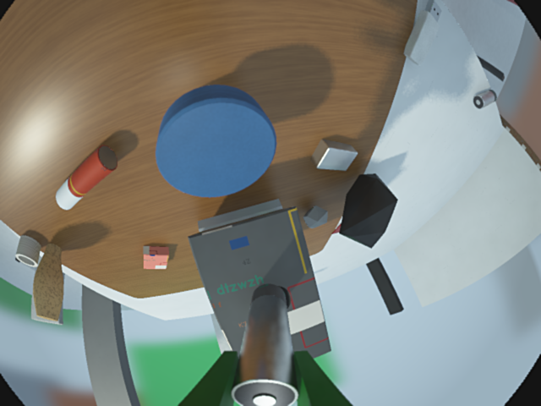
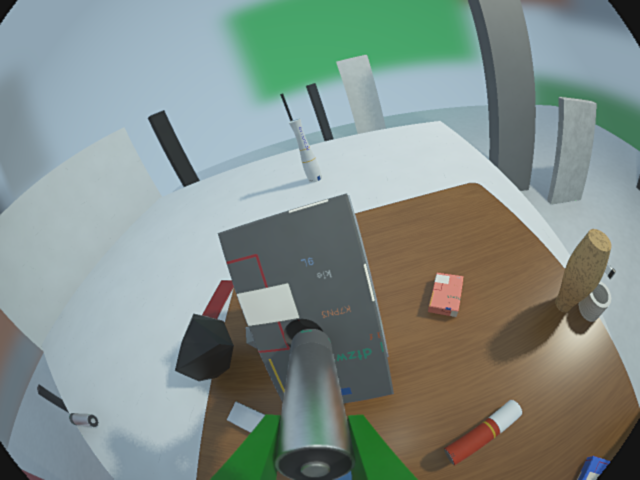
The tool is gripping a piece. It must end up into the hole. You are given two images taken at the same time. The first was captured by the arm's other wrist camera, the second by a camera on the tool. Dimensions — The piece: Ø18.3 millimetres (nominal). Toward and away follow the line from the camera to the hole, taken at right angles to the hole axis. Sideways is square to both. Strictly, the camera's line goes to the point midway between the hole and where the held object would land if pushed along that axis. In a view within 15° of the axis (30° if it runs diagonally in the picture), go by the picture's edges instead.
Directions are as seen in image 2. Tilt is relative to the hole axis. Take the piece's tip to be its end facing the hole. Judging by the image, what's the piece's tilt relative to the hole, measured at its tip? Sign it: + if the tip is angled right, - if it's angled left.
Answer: -8°
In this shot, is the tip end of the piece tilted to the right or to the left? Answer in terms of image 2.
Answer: It's tilted to the left.
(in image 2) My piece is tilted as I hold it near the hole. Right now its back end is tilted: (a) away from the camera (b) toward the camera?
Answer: b
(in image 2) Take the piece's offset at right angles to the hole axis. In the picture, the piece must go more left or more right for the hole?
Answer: More left
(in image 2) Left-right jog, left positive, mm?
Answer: 4.5 mm
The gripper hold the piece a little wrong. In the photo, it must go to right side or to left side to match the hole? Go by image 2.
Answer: Left side
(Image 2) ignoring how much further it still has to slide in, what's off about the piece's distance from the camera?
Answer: it's too far
